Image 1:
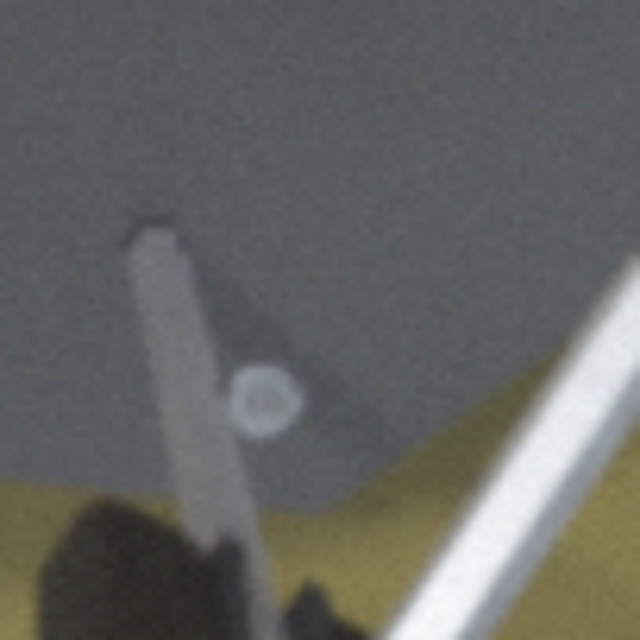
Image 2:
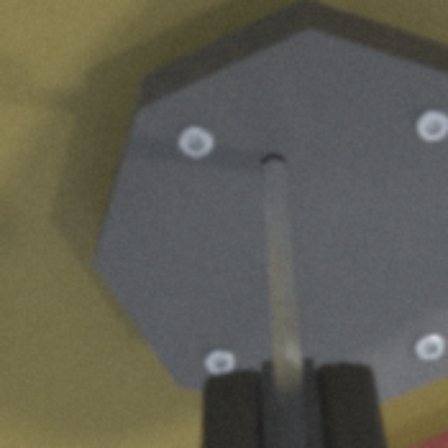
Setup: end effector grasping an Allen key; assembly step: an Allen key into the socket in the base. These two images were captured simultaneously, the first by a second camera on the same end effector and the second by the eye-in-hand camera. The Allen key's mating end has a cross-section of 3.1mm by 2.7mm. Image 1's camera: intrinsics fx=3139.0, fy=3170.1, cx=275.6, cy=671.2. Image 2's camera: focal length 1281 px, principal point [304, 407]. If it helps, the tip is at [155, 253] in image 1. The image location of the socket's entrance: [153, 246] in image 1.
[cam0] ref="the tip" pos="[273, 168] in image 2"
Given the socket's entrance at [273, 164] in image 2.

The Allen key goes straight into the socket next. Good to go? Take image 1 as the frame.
Yes. It's lined up and straight, so guide it straight in.
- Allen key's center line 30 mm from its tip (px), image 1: [204, 458]
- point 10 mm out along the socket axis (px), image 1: [168, 306]
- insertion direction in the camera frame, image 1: [-0.11, -0.42, 0.90]
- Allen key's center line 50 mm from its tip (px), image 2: [290, 407]
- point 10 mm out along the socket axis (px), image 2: [276, 202]
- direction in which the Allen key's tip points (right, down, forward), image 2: [-0.05, -0.61, 0.79]
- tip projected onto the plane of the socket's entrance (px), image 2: [273, 164]
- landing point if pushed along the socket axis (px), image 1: [153, 246]

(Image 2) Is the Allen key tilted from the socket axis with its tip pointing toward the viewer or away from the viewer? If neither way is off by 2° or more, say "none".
none
